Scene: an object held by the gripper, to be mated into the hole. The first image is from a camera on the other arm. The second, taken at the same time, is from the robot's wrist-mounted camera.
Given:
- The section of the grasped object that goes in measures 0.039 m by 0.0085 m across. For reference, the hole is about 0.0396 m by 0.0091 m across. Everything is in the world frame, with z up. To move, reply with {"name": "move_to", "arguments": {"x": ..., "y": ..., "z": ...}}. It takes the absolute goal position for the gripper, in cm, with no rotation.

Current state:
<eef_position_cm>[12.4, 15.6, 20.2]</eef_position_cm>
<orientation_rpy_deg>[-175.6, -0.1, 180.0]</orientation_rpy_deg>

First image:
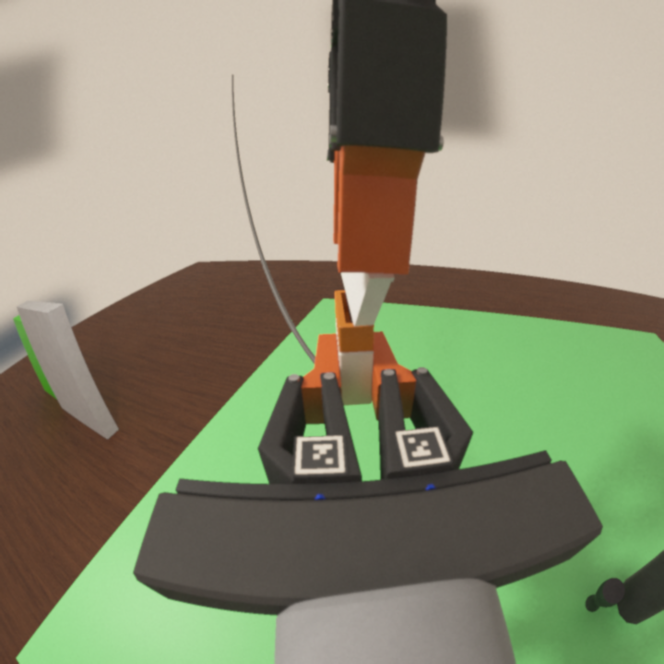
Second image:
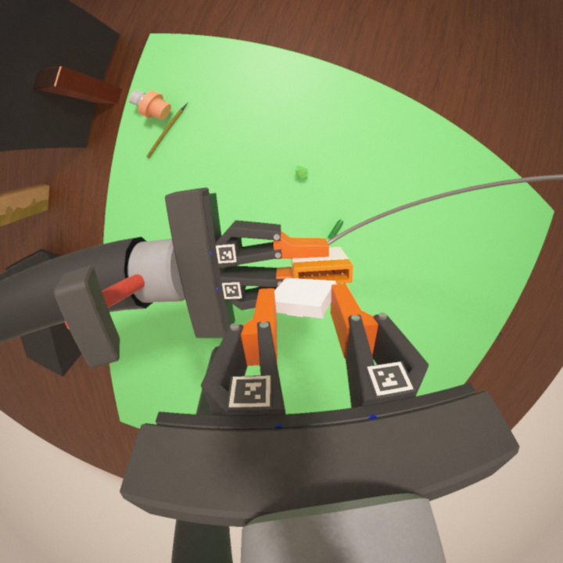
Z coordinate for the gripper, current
20.2
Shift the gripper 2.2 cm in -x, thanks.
{"name": "move_to", "arguments": {"x": 10.2, "y": 15.6, "z": 20.2}}
